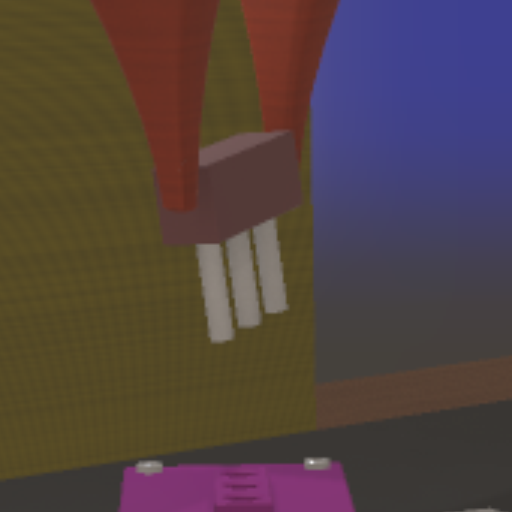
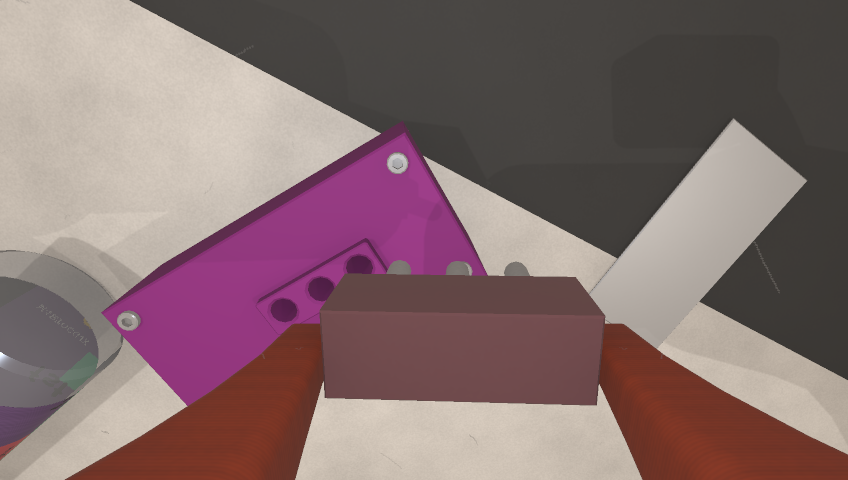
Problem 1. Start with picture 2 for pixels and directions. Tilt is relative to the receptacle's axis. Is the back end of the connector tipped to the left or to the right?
left
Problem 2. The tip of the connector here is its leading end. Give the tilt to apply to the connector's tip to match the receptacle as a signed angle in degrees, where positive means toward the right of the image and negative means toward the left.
-7°
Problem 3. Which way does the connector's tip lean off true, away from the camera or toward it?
Away
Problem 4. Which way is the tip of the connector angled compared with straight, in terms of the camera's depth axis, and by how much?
Away from the camera, 4°
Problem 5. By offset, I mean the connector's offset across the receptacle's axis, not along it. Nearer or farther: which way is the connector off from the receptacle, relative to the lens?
Nearer
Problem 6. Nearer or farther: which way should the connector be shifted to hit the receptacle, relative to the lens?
Farther
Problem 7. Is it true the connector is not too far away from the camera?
Yes
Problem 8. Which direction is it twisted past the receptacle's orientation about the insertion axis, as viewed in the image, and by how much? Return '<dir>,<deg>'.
clockwise,30
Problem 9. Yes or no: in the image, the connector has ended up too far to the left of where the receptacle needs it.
No
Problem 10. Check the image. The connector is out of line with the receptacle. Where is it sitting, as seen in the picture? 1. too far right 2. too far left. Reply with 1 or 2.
1
